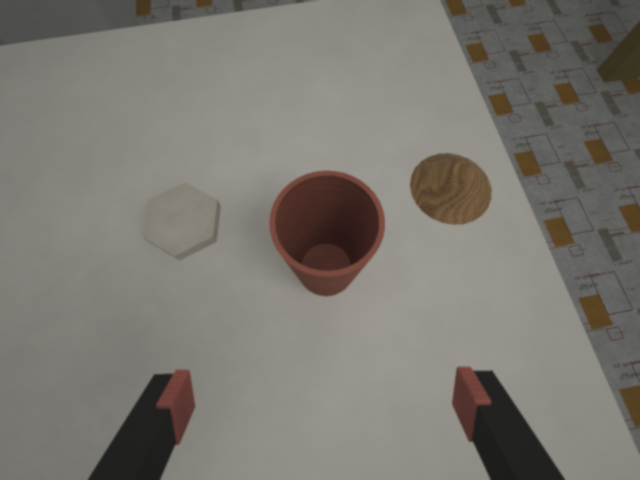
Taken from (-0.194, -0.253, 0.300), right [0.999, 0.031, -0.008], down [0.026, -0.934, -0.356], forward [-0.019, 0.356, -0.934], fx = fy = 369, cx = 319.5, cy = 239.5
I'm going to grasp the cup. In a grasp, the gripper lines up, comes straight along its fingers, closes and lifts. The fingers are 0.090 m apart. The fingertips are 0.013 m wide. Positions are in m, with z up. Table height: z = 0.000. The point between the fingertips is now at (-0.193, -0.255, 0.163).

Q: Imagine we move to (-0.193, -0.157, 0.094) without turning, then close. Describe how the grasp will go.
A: It's held firmly, and lifts cleanly.
